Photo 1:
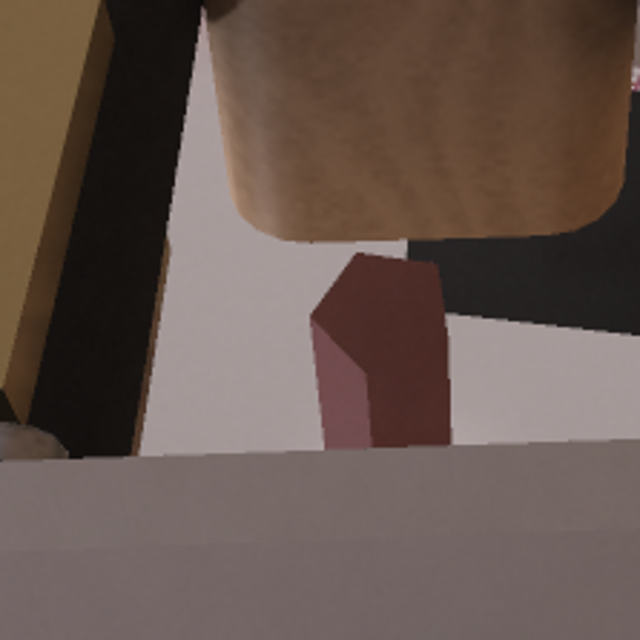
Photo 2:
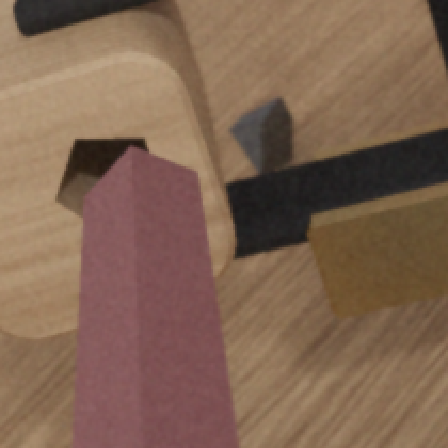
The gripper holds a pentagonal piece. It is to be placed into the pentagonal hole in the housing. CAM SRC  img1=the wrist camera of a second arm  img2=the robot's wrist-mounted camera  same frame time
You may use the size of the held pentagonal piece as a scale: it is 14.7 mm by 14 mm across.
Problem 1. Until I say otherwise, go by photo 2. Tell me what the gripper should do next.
Roll the pentagonal piece 23.4° anticlockwise, as seen from its rear end. Shift the pentagonal piece 5 mm to the left and 5 mm further from the camera. Then guide it straight in.
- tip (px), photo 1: (383, 307)
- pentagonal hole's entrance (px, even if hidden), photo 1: (409, 131)
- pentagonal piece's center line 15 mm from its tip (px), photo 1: (389, 396)
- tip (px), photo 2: (145, 201)
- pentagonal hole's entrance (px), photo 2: (110, 182)
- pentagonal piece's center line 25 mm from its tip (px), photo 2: (150, 289)
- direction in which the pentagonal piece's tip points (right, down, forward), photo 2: [-0.02, -0.30, 0.95]
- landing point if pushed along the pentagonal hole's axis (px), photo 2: (142, 149)
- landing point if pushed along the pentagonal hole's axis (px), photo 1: (376, 176)

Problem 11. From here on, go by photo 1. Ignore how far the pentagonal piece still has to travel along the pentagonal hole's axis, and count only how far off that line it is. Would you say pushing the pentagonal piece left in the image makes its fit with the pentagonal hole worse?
Yes
